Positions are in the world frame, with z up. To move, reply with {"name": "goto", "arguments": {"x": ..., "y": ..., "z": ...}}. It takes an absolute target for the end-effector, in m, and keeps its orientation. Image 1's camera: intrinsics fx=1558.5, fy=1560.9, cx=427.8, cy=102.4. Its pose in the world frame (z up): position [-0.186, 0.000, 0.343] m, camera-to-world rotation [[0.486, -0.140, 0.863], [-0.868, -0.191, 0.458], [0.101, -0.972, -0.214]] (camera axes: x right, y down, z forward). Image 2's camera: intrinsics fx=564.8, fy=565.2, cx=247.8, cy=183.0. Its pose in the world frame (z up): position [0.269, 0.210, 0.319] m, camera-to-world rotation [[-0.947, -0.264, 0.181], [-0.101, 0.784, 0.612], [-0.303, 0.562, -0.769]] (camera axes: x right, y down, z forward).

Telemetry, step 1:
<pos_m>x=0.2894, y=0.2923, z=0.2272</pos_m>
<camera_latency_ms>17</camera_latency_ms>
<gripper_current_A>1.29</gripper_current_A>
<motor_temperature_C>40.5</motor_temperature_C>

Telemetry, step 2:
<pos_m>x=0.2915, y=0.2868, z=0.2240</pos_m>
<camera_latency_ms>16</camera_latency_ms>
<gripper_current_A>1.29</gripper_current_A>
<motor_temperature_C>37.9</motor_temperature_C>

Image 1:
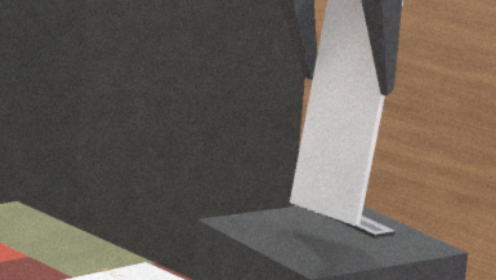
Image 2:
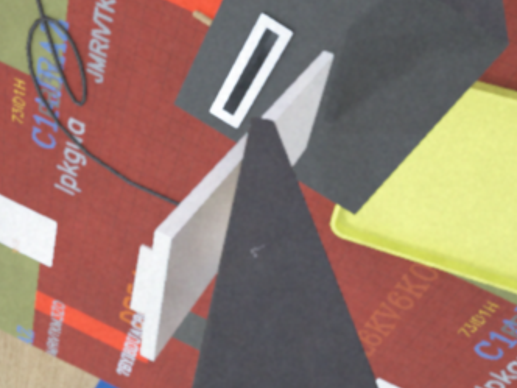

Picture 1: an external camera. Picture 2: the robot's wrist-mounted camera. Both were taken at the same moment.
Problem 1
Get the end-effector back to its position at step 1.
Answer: {"name": "goto", "arguments": {"x": 0.2894, "y": 0.2923, "z": 0.2272}}

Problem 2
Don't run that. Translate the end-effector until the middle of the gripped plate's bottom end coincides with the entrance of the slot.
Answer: {"name": "goto", "arguments": {"x": 0.3135, "y": 0.2867, "z": 0.2177}}

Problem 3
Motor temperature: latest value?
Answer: 37.9 C
